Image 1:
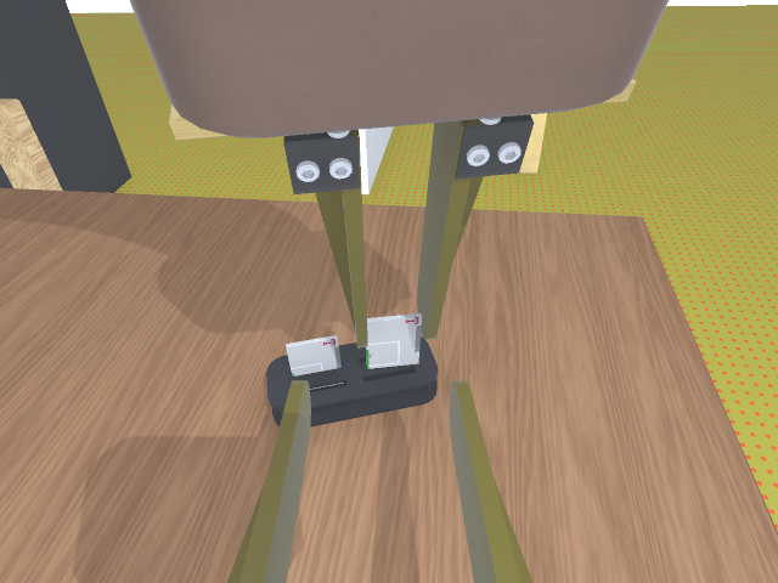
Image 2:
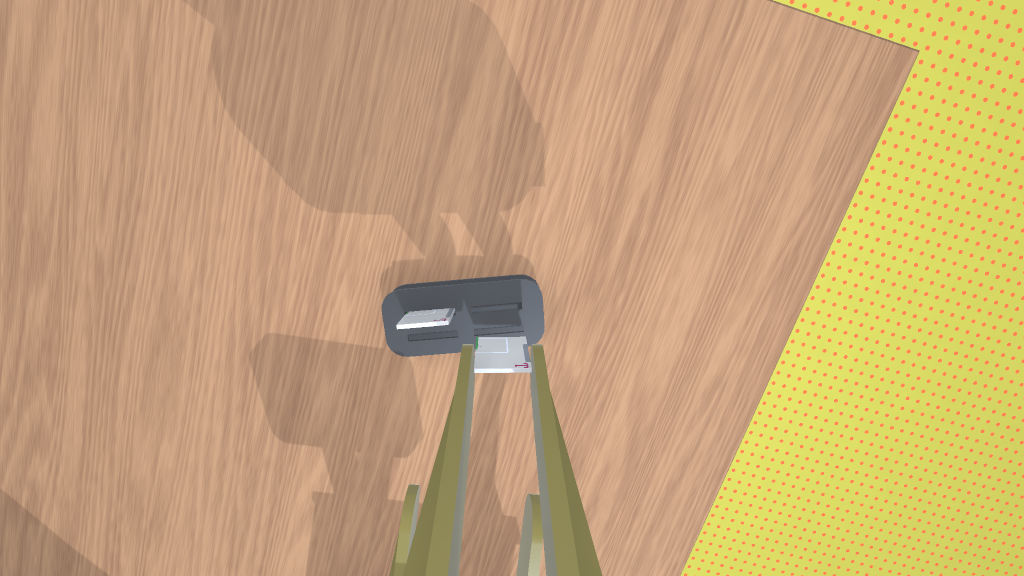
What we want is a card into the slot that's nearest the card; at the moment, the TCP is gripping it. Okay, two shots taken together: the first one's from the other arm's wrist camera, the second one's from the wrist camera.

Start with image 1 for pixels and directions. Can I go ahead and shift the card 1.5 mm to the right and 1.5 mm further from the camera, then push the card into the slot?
No. That move goes the wrong way. Swing the card's tail end 4.7 deg further from the camera, pivoting on its leading end. Twist it 5.0 deg anticlockwise, as seen from its tail end. Move the card 1.5 mm to the left and 1.5 mm further from the camera. Then guide it straight in.
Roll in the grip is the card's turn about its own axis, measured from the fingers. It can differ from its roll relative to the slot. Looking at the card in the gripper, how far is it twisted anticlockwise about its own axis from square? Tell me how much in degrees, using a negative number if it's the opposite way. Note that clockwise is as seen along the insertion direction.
-0.1
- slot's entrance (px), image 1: [389, 374]
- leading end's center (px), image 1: [392, 364]
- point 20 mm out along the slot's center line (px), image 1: [388, 344]
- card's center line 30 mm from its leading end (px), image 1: [393, 320]
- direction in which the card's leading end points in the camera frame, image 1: [0.01, 0.71, 0.70]
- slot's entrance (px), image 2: [498, 330]
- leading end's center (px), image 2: [501, 338]
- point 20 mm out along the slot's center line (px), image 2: [498, 344]
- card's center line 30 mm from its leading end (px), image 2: [502, 368]
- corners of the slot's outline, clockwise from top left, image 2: [473, 328], [523, 324], [524, 331], [473, 336]
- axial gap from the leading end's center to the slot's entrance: 7.9 mm
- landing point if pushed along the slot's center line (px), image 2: [501, 333]
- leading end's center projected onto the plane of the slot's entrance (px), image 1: [393, 376]
